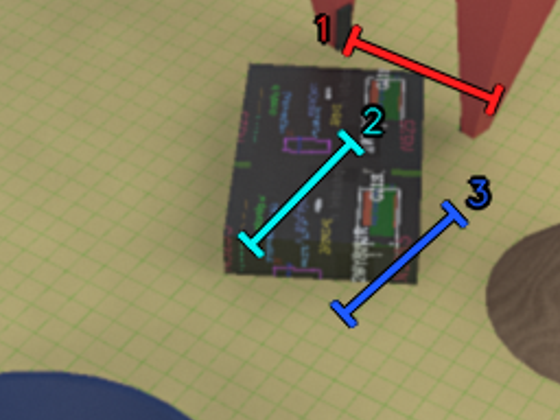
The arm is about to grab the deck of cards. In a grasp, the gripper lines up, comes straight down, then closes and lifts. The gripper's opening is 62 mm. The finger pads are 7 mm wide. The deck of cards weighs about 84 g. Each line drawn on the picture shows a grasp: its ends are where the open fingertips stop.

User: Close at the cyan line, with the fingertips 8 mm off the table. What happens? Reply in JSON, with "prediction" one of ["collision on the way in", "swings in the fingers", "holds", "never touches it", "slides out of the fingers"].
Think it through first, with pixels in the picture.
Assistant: Open fingertips: (251, 244) and (350, 142)
Way in: a finger hits the deck of cards at (256, 230).
Answer: {"prediction": "collision on the way in"}
